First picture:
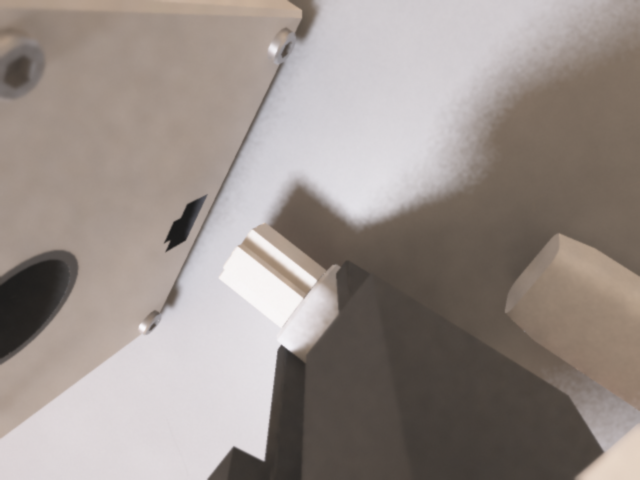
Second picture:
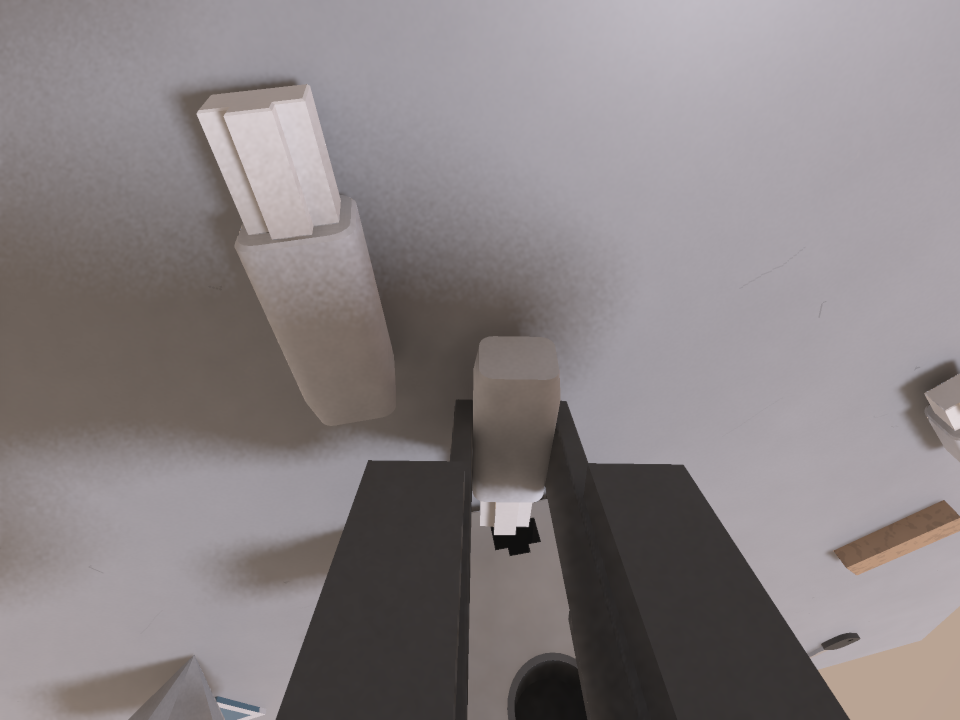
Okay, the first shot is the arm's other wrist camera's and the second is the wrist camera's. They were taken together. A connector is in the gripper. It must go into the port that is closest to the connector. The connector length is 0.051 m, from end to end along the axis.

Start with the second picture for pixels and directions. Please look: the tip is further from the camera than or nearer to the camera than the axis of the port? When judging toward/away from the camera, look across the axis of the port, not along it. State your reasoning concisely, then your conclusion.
The second picture: tip at [503, 514], port at [515, 533]
The first picture: tip at [241, 249], port at [186, 223]
Let g be the gap along the axis, d the offset away from the second picture's camera, and s the offset to the right in the second picture
s ≈ -3.0 mm
In the second picture it looks 4.1 mm out along the axis: 0.46 g + 0.89 d + 0.02 s = 4.1
In the first picture it looks 10.7 mm out along the axis: 0.95 g + 0.29 d + 0.12 s = 10.7
Solving: g = 12.1 mm, d = -1.6 mm
Answer: nearer

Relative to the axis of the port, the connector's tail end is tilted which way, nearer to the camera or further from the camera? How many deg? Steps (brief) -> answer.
If it were straight, the connector would be seen about 29° from end-on
It's seen about 31° from end-on
Its tail end leans 31 - 29 = 2° further from the camera, so its tip points nearer to the camera
Answer: further, 2°

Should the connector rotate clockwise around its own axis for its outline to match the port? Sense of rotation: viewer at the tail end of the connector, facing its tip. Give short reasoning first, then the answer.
Across its tip, its midline runs from [479, 514] to [527, 514]
Matched to the port, that would run from [480, 518] to [526, 511]
So it's rolled about 10° clockwise
Answer: no

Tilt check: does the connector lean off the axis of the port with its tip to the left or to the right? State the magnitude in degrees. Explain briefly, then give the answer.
Tip at [503, 514]
50 mm back along its center line: [517, 361]
If it were straight, that would be at [504, 366]
The difference has a component of 13.7 px to the right
At about 5.73 px/mm, that's 13.7 / 5.73 = 2.4 mm
Its tail end leans asin(2.4 / 50) = 3° that way, so its tip points to the left
Answer: left, 3°

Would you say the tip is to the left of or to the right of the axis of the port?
left
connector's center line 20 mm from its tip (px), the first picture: [326, 316]
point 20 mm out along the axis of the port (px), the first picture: [269, 284]
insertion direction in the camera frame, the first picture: [-0.81, -0.58, 0.12]
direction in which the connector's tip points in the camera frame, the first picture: [-0.79, -0.61, 0.08]
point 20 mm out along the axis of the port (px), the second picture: [516, 491]
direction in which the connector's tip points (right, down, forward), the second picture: [-0.02, 0.75, 0.66]
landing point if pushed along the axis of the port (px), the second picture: [503, 538]
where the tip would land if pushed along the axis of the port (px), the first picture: [190, 211]

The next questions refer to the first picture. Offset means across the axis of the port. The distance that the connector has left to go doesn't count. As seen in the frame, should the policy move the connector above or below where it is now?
Below

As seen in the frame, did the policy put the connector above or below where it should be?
Above
